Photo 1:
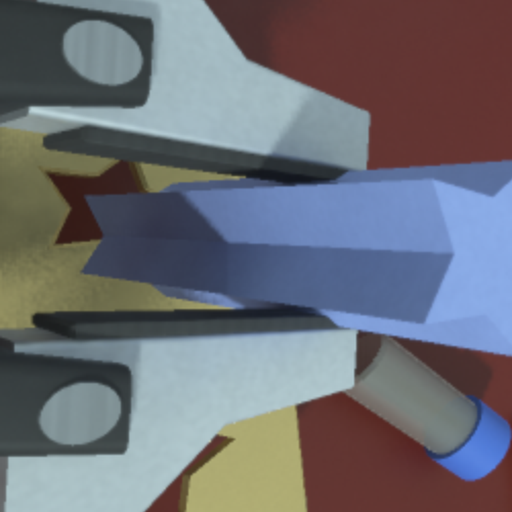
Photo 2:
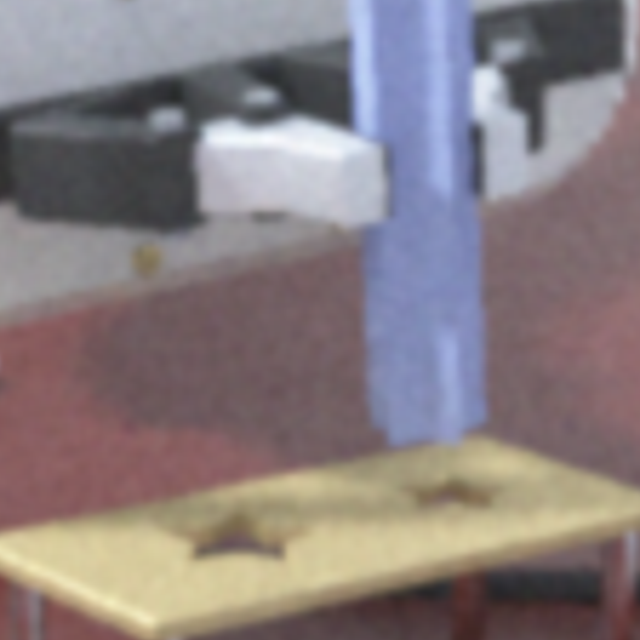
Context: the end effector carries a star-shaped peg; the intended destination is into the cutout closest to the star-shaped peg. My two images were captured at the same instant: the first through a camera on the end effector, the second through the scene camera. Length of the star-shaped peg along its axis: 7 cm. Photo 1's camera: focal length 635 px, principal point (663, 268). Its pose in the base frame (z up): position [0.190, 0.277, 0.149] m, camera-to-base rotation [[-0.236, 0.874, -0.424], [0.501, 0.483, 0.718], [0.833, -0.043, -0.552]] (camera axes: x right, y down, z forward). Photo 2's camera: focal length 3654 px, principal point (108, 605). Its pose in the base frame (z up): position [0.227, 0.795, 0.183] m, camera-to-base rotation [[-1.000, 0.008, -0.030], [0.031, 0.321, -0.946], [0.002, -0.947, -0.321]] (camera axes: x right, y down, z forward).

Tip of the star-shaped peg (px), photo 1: (147, 238)
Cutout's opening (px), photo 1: (115, 207)
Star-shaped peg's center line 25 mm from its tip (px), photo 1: (232, 242)
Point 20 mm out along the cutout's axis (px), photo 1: (170, 192)
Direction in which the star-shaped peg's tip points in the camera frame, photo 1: [-0.84, -0.05, 0.54]
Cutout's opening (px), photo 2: (452, 492)
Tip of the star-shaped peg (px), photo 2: (427, 429)
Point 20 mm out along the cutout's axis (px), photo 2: (456, 355)
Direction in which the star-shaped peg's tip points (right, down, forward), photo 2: [0.07, 0.93, 0.37]
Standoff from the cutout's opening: 10.1 mm
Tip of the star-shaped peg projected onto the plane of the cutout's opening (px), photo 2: (424, 498)
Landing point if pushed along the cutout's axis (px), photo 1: (120, 243)
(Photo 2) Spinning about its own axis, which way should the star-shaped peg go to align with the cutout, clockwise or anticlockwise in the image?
It should go anticlockwise.
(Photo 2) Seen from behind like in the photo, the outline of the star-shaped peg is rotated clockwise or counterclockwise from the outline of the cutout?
clockwise
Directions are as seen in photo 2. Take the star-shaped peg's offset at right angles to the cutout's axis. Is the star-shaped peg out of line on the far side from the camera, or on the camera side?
On the camera side, 3.5 mm.
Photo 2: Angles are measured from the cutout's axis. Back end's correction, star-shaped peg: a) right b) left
a
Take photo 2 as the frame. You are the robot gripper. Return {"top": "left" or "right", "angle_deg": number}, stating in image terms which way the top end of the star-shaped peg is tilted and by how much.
{"top": "left", "angle_deg": 3.8}
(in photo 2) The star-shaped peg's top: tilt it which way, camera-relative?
Away from the camera.
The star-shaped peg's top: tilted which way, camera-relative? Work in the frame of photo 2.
Toward the camera.
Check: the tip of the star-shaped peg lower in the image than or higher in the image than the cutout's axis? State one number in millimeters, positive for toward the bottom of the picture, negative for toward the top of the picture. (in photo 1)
5.1
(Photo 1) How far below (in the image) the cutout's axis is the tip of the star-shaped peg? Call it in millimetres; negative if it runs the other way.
5.1
